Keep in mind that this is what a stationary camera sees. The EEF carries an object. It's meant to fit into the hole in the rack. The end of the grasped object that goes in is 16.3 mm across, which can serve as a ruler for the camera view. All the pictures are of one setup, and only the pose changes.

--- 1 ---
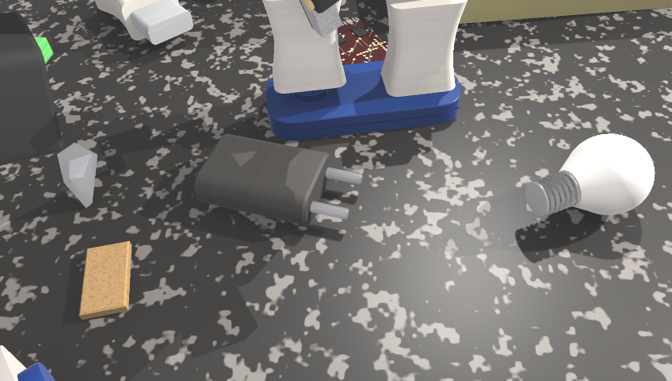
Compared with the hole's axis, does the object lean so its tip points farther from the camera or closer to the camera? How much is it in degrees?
0.1 deg closer
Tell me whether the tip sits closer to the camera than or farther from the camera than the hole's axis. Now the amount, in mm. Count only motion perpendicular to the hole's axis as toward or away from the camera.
0.0 mm
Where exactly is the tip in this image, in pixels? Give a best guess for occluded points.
[309, 85]
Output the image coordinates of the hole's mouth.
[310, 91]
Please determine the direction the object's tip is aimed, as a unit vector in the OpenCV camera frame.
[0.04, 0.67, 0.74]

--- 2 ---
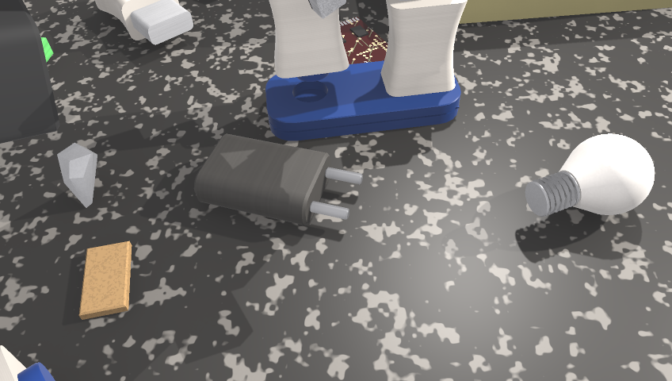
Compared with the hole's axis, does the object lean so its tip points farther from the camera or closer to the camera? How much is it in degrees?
3.3 deg closer
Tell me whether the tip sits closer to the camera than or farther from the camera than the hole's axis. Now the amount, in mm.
0.7 mm farther
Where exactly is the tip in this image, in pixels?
[312, 72]
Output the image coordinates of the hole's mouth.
[310, 91]
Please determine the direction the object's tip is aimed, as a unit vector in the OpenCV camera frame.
[0.07, 0.71, 0.70]

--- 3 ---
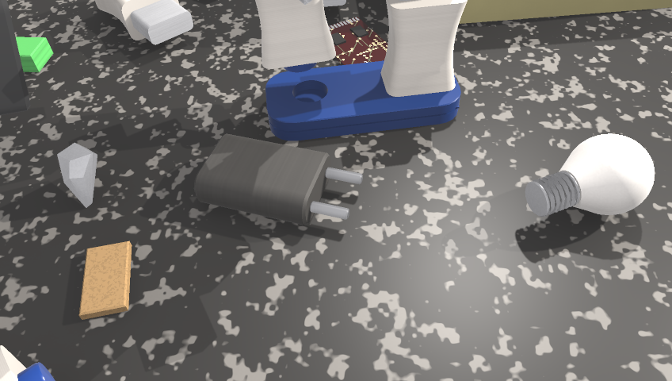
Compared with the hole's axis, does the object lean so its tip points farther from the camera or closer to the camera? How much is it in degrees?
4.0 deg closer
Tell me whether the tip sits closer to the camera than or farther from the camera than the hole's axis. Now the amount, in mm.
2.1 mm farther
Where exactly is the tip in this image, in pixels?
[299, 63]
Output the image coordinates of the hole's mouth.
[310, 91]
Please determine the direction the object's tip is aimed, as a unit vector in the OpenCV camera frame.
[0.10, 0.72, 0.69]

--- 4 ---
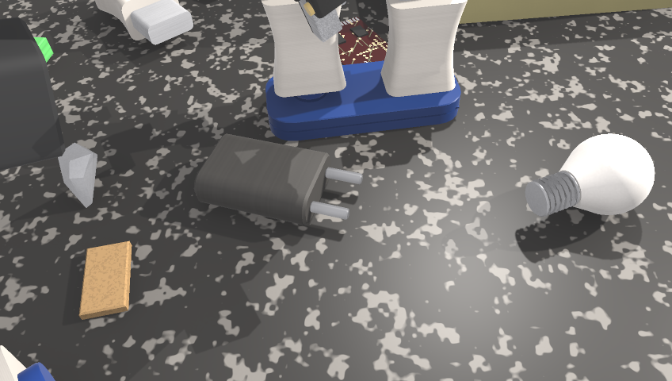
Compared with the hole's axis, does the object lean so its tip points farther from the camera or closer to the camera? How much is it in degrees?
0.0 deg
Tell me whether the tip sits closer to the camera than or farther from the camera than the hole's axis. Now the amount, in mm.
0.0 mm
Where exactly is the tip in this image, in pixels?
[310, 89]
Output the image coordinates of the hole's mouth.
[310, 91]
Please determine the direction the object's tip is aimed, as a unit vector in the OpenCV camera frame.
[0.04, 0.67, 0.74]

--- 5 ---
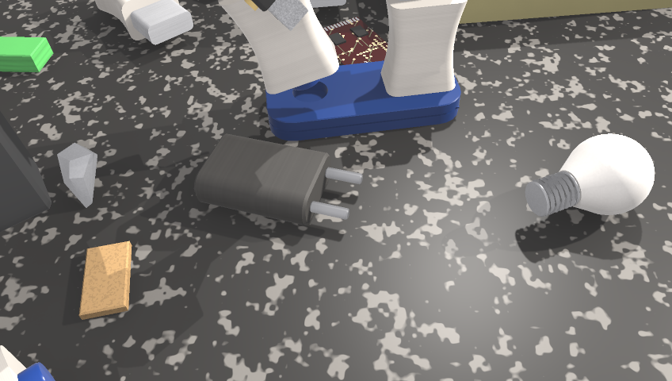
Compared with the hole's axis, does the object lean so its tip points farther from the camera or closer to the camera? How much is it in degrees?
3.0 deg farther
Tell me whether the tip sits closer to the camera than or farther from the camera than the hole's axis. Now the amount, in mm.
11.5 mm closer
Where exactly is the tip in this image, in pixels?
[305, 77]
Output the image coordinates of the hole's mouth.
[310, 91]
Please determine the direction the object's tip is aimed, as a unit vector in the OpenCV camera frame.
[0.30, 0.59, 0.75]

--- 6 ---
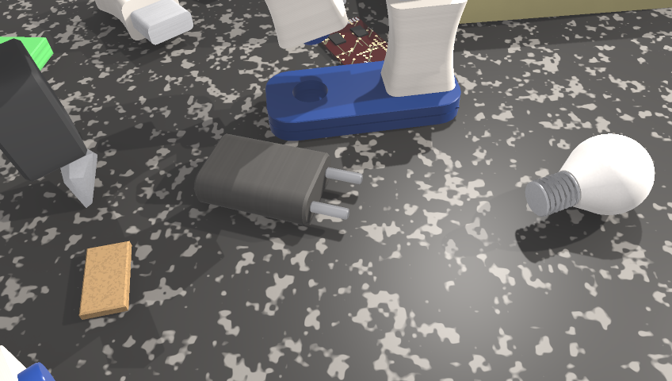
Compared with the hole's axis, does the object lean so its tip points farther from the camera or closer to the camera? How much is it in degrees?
7.1 deg farther
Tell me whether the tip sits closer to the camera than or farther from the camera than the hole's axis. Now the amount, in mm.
14.4 mm farther
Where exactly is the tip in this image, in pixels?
[315, 32]
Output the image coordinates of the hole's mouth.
[310, 91]
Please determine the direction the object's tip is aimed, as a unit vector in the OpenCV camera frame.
[0.30, 0.53, 0.79]

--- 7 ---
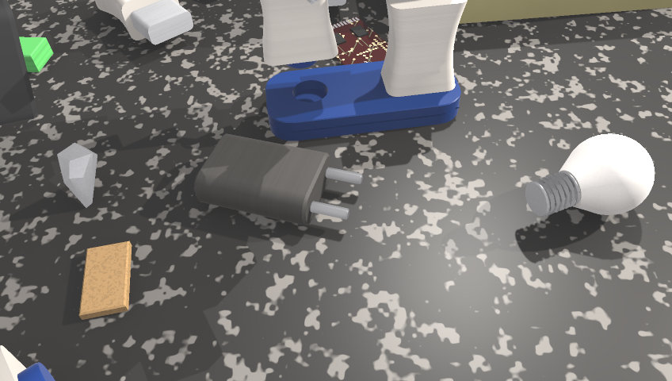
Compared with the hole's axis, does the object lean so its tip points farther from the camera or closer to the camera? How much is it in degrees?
1.2 deg farther
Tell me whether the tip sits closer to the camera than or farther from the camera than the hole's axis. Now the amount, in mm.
2.9 mm farther
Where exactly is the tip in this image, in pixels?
[301, 58]
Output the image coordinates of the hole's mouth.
[310, 91]
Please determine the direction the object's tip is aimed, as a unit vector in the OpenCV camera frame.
[0.05, 0.65, 0.75]

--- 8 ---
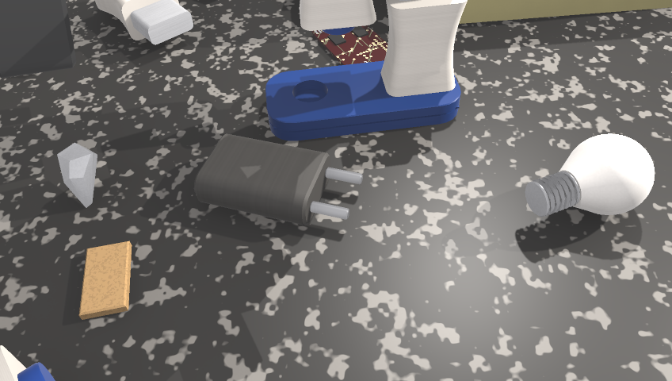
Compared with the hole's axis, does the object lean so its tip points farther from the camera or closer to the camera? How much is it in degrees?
1.8 deg farther
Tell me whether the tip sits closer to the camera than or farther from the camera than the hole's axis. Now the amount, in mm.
9.4 mm farther
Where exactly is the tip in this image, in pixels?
[337, 24]
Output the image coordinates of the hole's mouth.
[310, 91]
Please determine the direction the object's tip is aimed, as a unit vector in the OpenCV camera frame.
[0.05, 0.65, 0.76]
